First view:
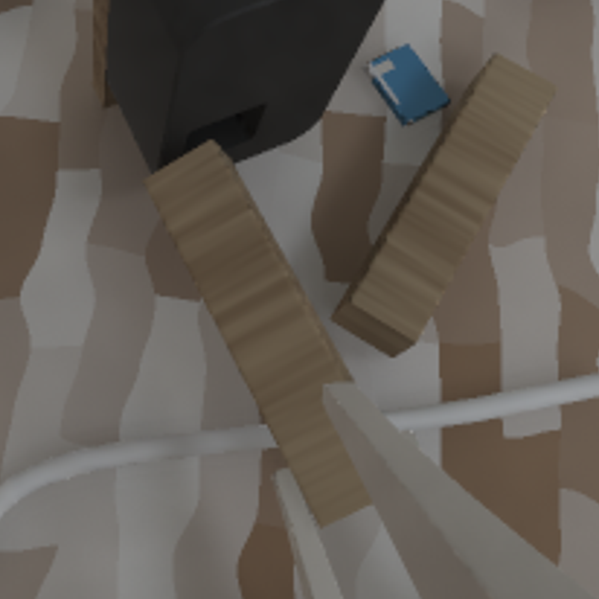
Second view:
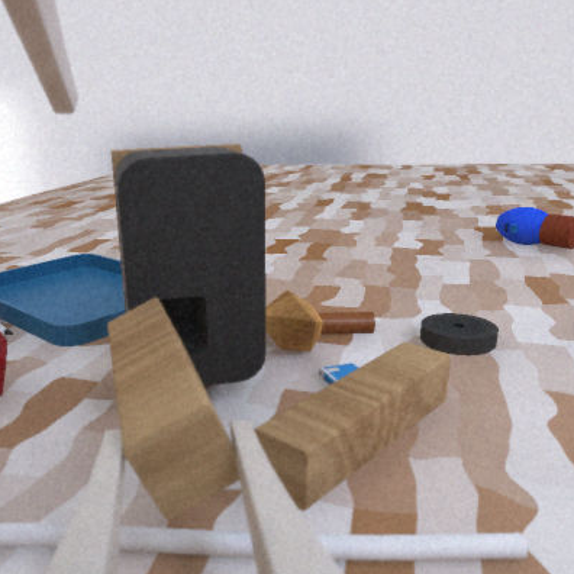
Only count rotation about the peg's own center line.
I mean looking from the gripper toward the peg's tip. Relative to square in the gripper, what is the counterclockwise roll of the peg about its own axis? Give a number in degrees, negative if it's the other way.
23.8
